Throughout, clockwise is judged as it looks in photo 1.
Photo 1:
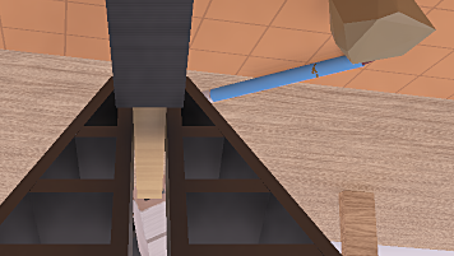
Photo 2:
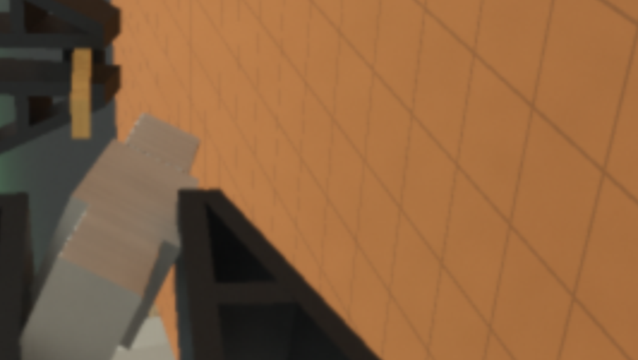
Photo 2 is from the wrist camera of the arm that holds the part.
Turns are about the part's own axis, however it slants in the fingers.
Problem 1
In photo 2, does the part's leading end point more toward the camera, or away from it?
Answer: away

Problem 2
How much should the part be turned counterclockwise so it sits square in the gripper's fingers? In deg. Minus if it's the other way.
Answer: -25
